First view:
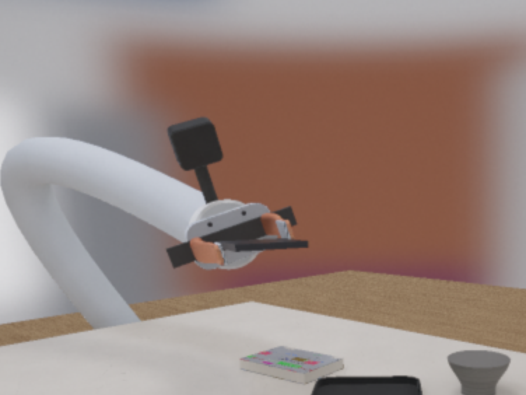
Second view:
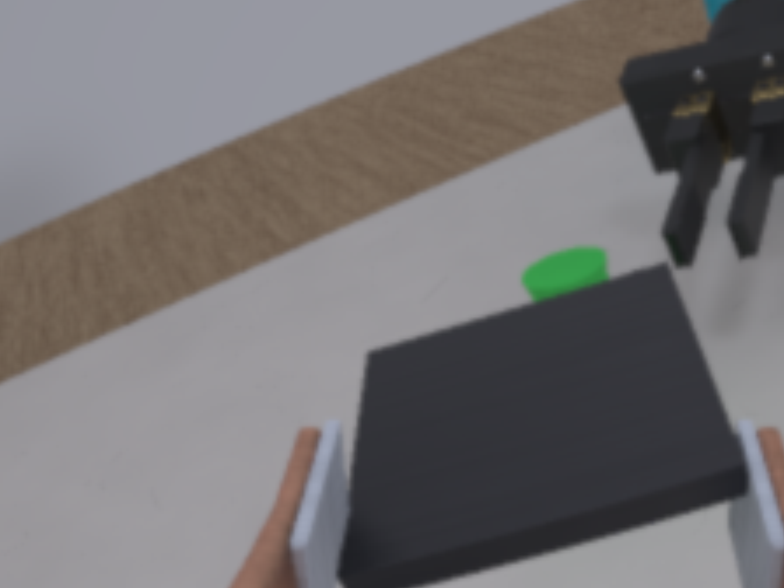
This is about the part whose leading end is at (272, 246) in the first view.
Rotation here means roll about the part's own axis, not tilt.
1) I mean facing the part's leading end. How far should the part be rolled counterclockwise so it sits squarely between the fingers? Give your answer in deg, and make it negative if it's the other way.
17.0
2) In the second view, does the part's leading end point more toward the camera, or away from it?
Away
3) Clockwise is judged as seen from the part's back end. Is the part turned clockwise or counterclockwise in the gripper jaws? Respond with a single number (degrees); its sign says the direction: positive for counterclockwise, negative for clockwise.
17.0
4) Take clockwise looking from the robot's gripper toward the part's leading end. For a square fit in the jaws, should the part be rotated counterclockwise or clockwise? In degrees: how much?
17.0° clockwise
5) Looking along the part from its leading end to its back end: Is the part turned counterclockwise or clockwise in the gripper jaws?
Clockwise
